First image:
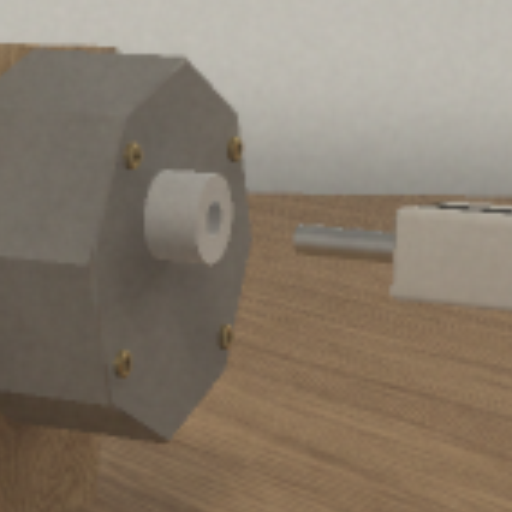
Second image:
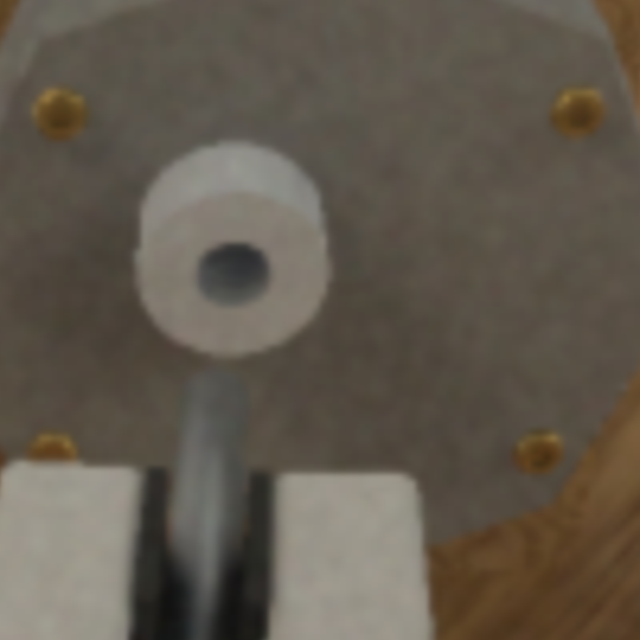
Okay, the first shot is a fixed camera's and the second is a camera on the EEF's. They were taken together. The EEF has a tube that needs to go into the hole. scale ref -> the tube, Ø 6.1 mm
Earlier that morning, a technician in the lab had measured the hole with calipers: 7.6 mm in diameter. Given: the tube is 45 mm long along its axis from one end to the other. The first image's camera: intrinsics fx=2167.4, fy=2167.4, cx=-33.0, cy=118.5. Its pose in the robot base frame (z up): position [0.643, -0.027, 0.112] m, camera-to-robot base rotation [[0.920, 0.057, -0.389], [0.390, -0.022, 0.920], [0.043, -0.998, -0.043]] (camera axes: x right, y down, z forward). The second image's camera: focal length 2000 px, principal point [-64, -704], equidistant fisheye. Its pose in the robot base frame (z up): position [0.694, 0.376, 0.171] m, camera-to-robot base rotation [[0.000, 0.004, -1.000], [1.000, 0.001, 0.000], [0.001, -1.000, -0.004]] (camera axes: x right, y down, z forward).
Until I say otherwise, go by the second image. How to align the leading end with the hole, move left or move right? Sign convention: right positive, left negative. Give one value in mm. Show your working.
Leading end at [214, 396], hole at [233, 275]
Gap along the axis ≈ 19.6 mm
Pushed straight in, it lands at [213, 295]
Its miss has a component of 21.0 px left
Scale that way ≈ 10.17 px/mm
Offset = 21.0 / 10.17 = 2.1 mm
So: +2.1
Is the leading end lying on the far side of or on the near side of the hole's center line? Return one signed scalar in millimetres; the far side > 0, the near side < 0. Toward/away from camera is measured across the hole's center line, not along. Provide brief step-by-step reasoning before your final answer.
The second image: leading end at [214, 396], hole at [233, 275]
The first image: leading end at [299, 239], hole at [214, 219]
Let g be the gap along the axis, d the offset away from the second image's camera, and s the offset to the right in the second image
s ≈ -2.1 mm
In the second image it looks 11.3 mm out along the axis: 0.47 g + 0.88 d + 0.01 s = 11.3
In the first image it looks 17.4 mm out along the axis: 0.92 g + 0.06 d + 0.39 s = 17.4
Solving: g = 19.6 mm, d = 2.4 mm
So: +2.4
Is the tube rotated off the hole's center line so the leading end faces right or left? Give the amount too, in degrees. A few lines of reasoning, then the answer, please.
Leading end at [214, 396]
30 mm back along its center line: [201, 588]
If it were straight, that would be at [216, 589]
The difference has a component of 14.5 px left
At about 13.11 px/mm, that's 14.5 / 13.11 = 1.1 mm
Its tail end leans asin(1.1 / 30) = 2° that way, so its leading end points right
So: 2° right
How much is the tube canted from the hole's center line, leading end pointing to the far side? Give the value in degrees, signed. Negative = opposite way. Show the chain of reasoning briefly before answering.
Leading end at [214, 396]
30 mm back along its center line: [201, 588]
If it were straight, that would be at [216, 589]
The difference has a component of 1.0 px to the near side
At about 9.75 px/mm, that's 1.0 / 9.75 = 0.1 mm
Its tail end leans asin(0.1 / 30) = 0° that way
So: 0
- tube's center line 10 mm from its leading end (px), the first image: [346, 243]
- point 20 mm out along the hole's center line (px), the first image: [305, 227]
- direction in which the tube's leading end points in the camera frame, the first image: [-0.85, -0.06, 0.53]
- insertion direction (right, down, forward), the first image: [-0.87, -0.06, 0.50]
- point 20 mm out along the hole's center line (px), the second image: [237, 376]
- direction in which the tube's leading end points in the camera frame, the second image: [0.16, 0.00, 0.99]
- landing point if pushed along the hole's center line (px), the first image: [210, 231]
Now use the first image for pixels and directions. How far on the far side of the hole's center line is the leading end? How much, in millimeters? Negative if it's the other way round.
-1.7
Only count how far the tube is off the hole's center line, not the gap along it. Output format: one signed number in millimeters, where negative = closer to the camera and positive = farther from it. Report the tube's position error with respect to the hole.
-1.7
